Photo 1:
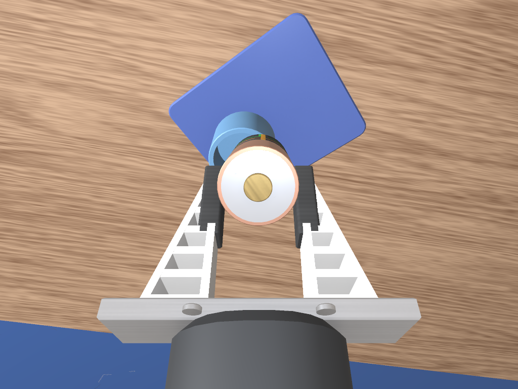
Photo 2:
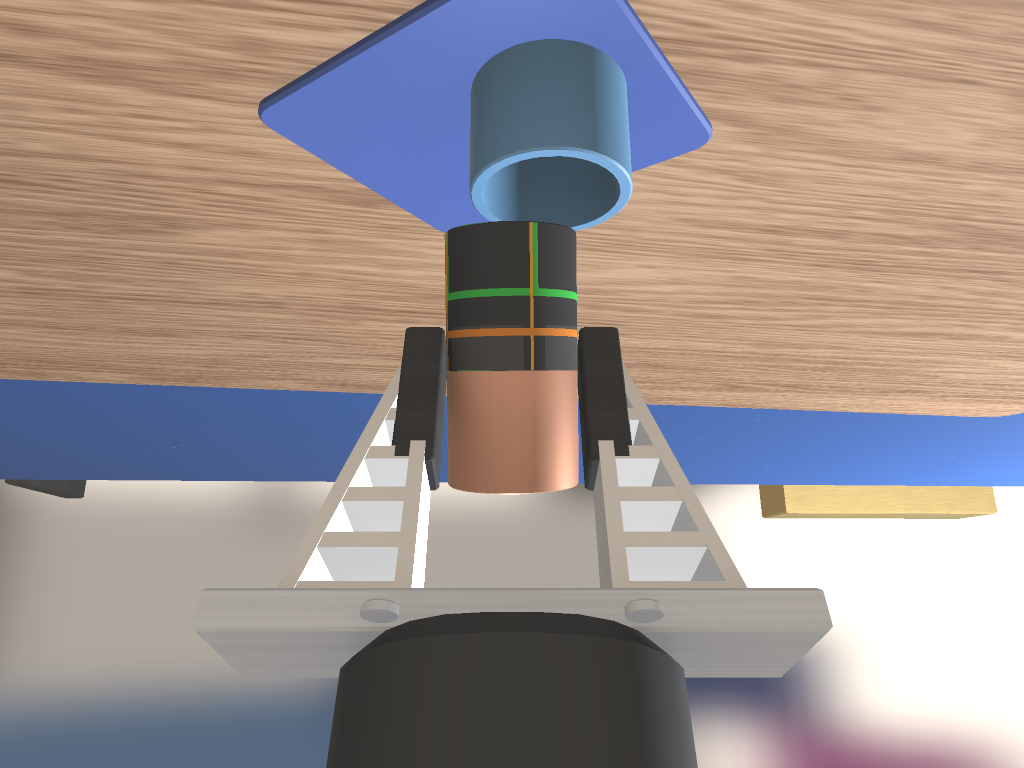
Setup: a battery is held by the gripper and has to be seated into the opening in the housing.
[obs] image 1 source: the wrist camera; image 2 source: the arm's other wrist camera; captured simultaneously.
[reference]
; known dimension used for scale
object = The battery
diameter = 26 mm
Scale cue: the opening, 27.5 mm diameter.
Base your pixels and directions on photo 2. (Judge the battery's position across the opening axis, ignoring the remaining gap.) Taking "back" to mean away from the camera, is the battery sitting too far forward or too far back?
too far back

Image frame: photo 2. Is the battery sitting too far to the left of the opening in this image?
Yes

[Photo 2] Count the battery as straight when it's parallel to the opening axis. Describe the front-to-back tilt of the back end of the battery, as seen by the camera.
Leaning away from the camera
